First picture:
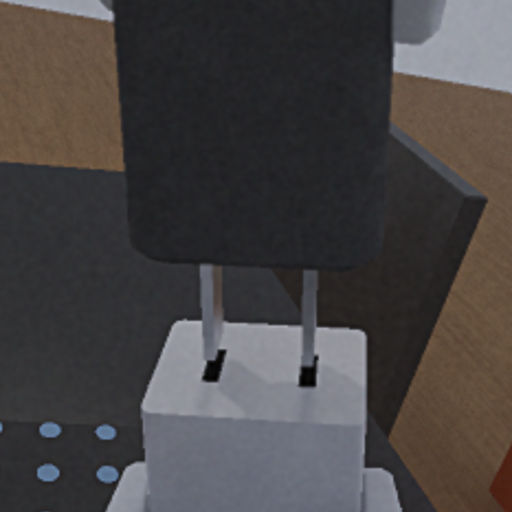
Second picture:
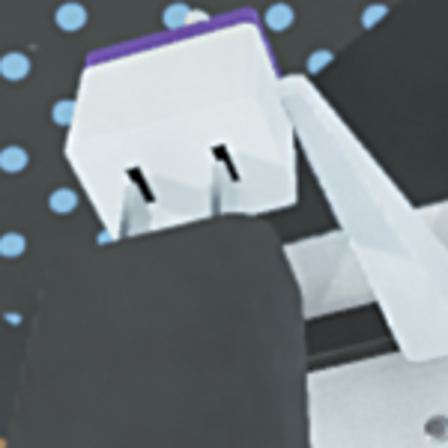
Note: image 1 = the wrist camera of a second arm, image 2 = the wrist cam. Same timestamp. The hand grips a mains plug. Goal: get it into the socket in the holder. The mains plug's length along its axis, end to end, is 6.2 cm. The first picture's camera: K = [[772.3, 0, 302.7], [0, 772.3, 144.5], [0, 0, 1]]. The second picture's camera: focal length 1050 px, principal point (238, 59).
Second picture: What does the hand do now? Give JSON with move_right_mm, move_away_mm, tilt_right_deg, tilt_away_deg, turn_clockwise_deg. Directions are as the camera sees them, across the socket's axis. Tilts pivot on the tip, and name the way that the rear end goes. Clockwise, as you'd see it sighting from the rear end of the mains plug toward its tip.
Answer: {"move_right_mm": 0.0, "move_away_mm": 0.0, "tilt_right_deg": 0, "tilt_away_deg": 0, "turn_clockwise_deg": 0}
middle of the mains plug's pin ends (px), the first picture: (261, 350)
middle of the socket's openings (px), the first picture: (261, 367)
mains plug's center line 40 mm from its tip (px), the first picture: (259, 57)
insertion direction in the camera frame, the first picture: [-0.02, 0.93, 0.36]
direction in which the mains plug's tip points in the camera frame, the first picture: [-0.02, 0.93, 0.36]
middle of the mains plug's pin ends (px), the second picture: (181, 188)
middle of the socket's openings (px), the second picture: (182, 174)
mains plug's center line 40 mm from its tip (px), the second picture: (162, 434)
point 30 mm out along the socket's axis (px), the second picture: (169, 341)
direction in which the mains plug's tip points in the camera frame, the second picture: [0.01, -0.56, 0.83]
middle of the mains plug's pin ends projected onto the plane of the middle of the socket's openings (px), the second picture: (182, 175)
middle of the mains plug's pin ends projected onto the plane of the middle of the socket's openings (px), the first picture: (261, 367)
